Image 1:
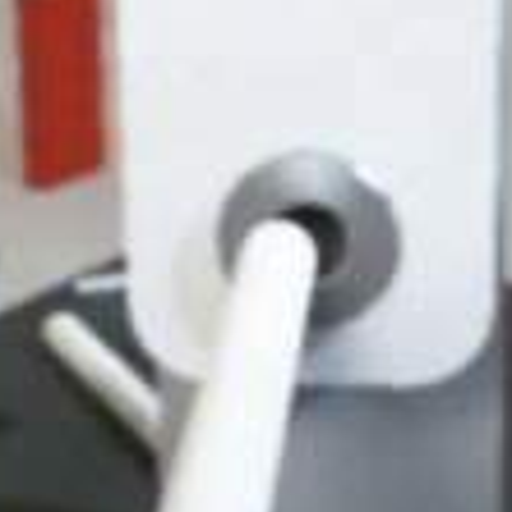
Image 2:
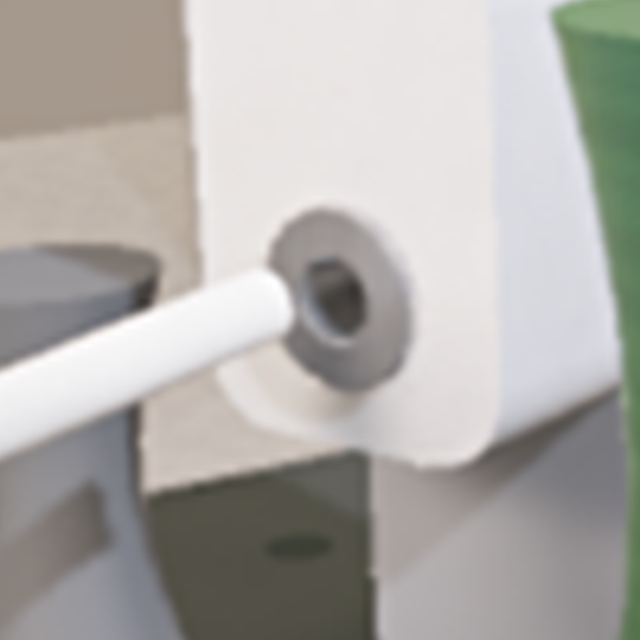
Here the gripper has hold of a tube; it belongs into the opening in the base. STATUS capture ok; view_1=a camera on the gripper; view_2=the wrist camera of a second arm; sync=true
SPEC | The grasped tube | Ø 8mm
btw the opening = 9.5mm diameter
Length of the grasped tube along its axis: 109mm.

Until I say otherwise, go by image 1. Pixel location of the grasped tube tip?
[277, 257]
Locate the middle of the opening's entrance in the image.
[308, 244]
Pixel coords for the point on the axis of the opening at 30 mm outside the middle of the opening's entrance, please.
[285, 330]
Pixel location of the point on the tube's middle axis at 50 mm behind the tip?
[227, 459]
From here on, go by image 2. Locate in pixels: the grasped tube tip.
[262, 306]
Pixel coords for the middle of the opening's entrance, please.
[332, 300]
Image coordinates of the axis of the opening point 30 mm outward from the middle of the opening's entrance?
[150, 367]
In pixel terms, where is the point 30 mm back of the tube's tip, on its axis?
[73, 387]
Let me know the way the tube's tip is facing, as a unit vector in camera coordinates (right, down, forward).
[0.58, -0.25, 0.78]
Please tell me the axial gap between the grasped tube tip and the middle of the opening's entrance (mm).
9 mm
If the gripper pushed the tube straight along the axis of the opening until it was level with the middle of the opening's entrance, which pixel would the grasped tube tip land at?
[313, 288]
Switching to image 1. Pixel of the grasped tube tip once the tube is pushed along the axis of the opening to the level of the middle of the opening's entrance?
[284, 235]
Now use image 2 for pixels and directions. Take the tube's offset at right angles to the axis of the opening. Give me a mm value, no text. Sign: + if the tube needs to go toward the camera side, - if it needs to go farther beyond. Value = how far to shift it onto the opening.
2
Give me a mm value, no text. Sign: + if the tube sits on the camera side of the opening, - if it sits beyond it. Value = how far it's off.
-2
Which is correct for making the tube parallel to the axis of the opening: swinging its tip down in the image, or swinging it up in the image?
down
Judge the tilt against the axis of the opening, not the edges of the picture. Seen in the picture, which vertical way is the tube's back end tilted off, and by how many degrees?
Down, 2°
